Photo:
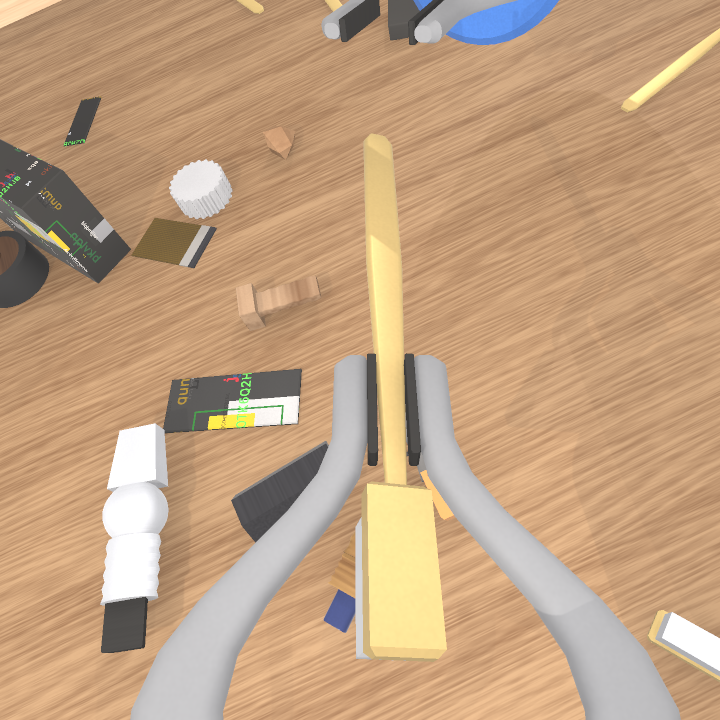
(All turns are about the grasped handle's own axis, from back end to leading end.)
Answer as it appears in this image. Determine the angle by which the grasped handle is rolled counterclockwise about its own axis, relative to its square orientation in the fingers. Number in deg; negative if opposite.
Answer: -13.1
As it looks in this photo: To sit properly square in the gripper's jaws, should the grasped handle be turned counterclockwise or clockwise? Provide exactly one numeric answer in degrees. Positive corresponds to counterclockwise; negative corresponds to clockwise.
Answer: 13.1
